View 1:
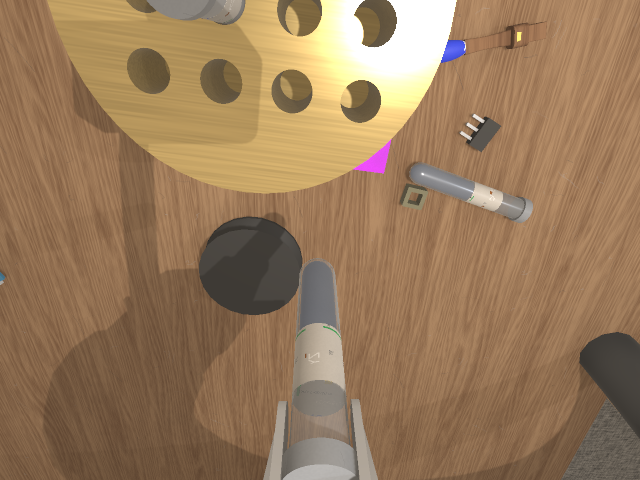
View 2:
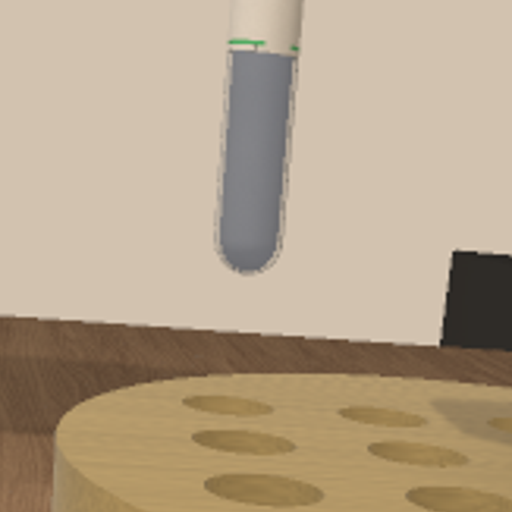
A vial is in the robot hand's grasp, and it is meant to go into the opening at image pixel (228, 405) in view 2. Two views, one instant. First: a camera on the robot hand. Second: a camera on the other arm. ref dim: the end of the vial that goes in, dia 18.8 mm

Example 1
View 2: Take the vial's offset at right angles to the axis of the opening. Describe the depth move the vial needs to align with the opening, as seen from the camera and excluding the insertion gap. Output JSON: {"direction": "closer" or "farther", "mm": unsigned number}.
{"direction": "closer", "mm": 85}

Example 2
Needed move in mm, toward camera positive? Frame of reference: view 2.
85 mm

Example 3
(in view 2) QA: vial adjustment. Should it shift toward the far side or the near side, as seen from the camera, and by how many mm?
Near side, 85 mm

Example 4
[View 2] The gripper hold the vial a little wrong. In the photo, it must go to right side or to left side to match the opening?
Left side

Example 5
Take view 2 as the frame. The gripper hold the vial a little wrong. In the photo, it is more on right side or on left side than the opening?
Right side

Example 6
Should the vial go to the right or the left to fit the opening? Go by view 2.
It should go to the left.
